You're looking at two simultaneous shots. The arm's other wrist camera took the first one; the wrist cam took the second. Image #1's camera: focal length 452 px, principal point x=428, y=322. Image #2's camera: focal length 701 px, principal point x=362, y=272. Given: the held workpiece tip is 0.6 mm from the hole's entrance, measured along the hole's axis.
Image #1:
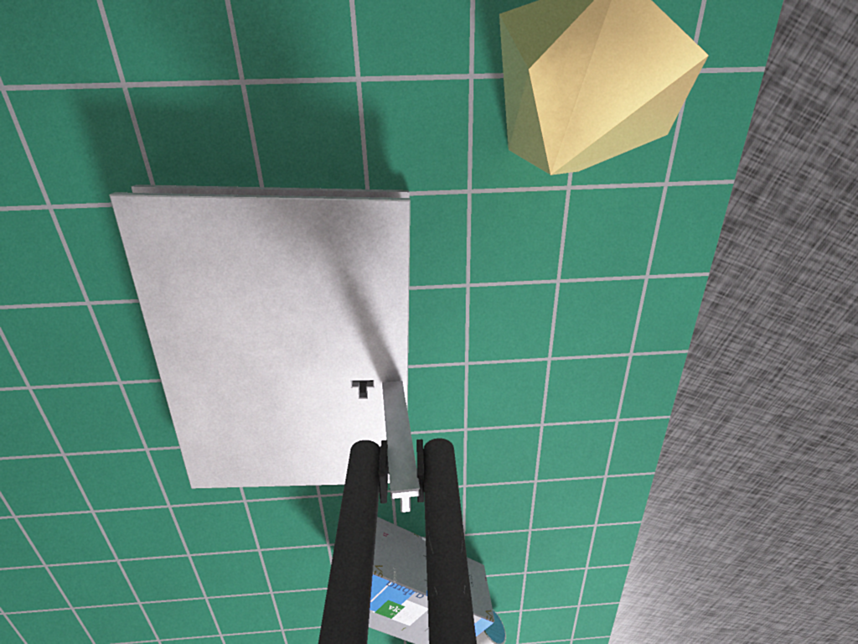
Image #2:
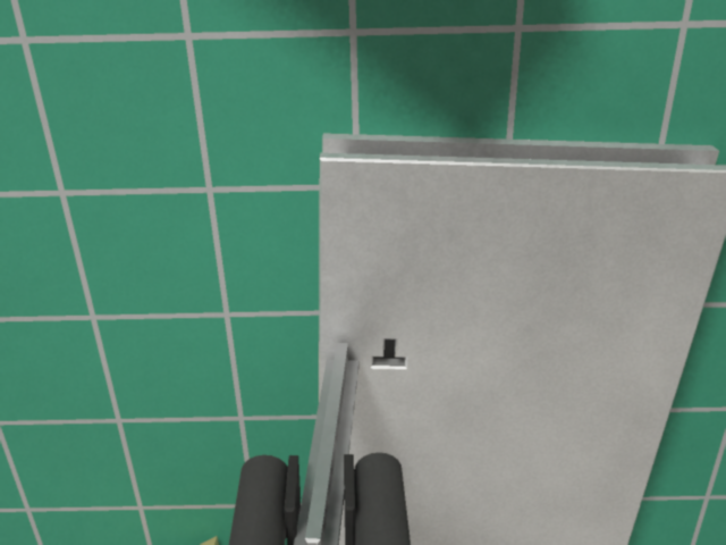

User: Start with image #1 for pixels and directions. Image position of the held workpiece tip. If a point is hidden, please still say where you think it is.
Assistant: x=392, y=389
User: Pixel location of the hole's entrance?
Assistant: x=362, y=389
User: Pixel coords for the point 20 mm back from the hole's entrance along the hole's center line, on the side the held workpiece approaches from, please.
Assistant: x=358, y=423
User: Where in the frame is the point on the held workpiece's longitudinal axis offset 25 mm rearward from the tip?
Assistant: x=397, y=430
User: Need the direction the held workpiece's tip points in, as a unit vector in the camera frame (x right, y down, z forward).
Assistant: [-0.14, -0.40, 0.90]
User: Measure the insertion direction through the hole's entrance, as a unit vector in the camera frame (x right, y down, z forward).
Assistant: [-0.07, -0.45, 0.89]
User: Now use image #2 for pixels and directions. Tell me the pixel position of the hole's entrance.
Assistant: x=389, y=353
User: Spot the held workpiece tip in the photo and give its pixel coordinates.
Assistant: x=342, y=354
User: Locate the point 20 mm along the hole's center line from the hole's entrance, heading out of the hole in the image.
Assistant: x=393, y=407
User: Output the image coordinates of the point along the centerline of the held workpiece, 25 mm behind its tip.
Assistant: x=332, y=427
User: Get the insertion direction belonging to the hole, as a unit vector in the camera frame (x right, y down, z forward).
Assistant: [0.00, -0.49, 0.87]
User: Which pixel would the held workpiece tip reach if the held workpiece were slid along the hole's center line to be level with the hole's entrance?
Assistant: x=342, y=353
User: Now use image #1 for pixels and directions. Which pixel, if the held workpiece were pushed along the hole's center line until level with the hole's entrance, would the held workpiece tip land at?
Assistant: x=392, y=388
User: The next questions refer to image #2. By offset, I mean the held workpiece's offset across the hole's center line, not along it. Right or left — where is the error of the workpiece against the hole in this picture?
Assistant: Left
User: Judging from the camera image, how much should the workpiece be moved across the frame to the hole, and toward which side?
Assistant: 11.5 mm toward the right
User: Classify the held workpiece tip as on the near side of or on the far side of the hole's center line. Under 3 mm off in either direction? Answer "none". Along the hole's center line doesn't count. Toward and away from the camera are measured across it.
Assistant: none
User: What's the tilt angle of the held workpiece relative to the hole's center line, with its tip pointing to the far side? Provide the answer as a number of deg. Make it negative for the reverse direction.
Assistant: -3
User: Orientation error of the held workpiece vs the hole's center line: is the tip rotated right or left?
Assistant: Right
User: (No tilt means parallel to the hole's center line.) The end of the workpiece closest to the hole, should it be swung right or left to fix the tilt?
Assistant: It should be swung left.
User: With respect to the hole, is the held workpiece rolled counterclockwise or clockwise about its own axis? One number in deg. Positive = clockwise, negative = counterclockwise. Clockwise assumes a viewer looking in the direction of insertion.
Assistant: -2
